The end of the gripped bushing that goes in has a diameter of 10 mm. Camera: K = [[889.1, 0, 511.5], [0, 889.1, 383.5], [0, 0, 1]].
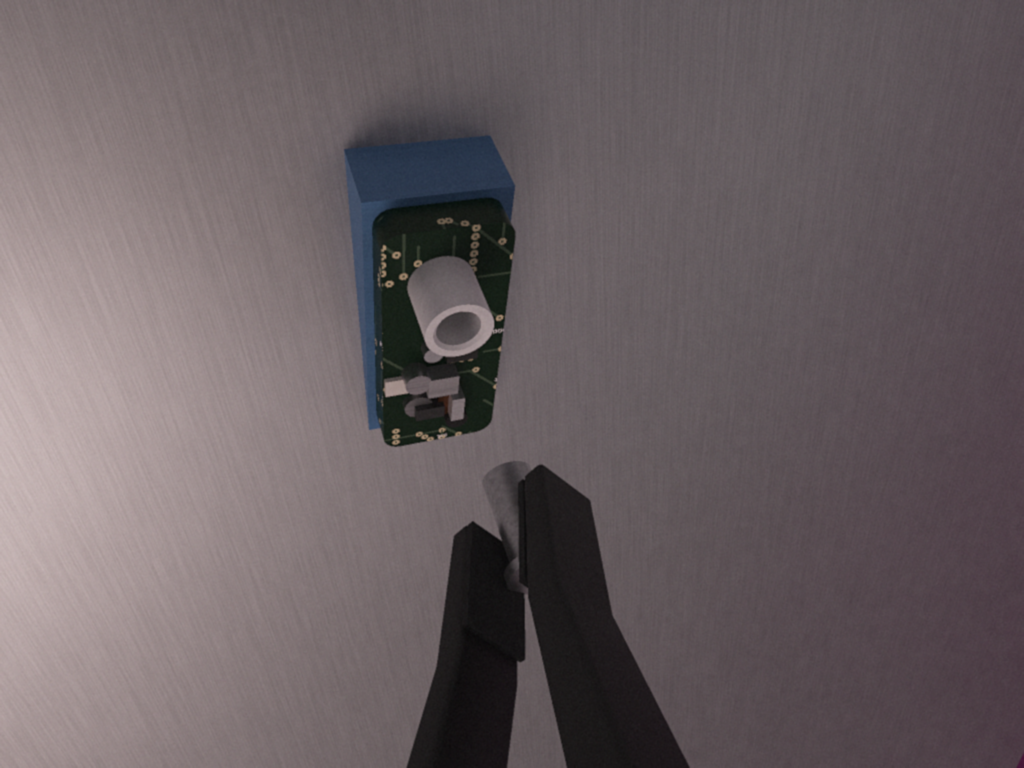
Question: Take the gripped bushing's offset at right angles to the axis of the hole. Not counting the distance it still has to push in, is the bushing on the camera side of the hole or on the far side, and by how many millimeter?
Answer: On the far side, 2 mm.
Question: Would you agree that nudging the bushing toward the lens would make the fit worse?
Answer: No
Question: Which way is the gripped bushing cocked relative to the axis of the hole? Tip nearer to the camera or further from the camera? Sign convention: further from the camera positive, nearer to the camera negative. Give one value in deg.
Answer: 0
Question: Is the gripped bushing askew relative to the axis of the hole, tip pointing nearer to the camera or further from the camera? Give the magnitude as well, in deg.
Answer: 0 degrees
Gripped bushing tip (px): (506, 477)
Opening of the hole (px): (459, 331)
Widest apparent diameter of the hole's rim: 47 px
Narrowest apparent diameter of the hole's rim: 31 px
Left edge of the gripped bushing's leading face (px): (482, 486)
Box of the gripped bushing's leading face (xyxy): [482, 461, 531, 493]
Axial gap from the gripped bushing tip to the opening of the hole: 38 mm
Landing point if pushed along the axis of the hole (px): (454, 339)
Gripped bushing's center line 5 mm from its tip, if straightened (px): (514, 498)
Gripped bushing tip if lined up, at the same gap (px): (513, 469)
